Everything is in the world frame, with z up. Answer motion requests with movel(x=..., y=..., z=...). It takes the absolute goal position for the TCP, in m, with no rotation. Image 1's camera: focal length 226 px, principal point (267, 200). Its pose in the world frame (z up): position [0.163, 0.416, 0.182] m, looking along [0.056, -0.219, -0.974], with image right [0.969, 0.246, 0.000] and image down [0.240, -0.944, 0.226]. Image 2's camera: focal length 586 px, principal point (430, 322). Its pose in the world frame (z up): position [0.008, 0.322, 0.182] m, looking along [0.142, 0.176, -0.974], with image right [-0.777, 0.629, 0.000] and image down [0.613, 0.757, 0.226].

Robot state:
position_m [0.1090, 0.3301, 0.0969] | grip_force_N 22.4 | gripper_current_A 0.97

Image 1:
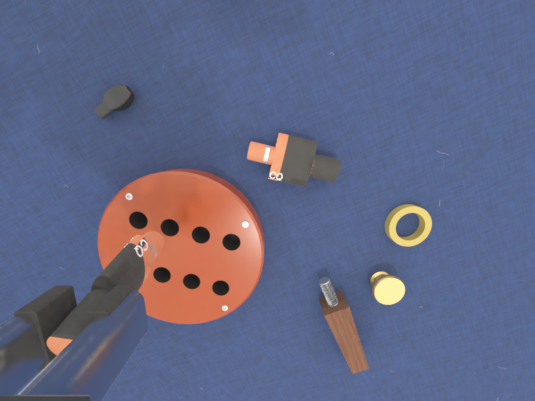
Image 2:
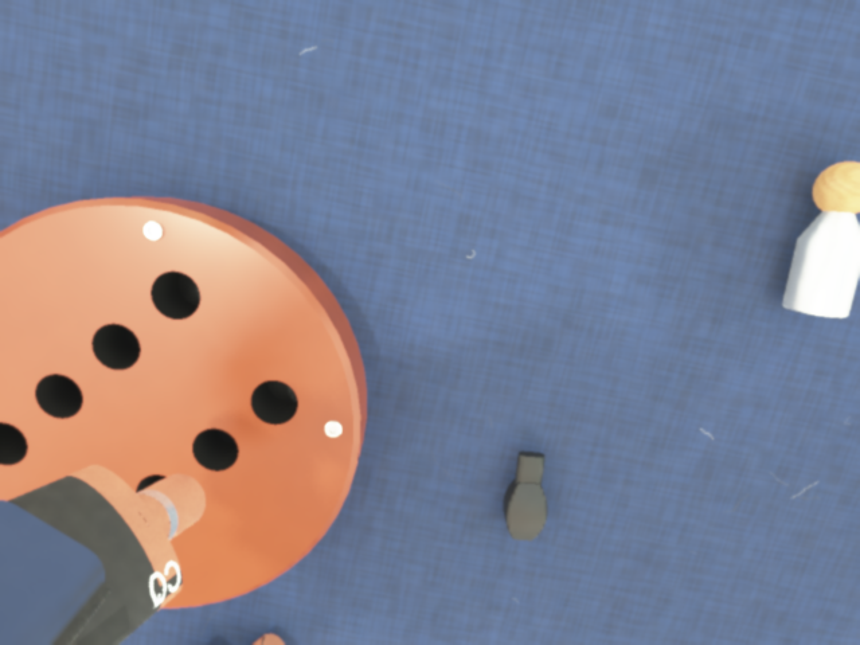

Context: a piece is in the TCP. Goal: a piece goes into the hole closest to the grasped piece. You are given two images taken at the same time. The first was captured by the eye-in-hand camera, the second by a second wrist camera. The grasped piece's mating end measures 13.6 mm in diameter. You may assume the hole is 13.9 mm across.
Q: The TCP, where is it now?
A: [0.1090, 0.3301, 0.0969]
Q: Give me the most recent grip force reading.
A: 22.4 N
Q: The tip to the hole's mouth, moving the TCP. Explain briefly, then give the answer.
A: Now at [0.1090, 0.3301, 0.0969]
Move by [-0.0006, -0.0015, -0.0253]
x: 0.1090 - 0.0006 = 0.1084
y: 0.3301 - 0.0015 = 0.3286
z: 0.0969 - 0.0253 = 0.0716
Answer: movel(x=0.1084, y=0.3286, z=0.0716)
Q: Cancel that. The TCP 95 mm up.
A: movel(x=0.1090, y=0.3301, z=0.1919)
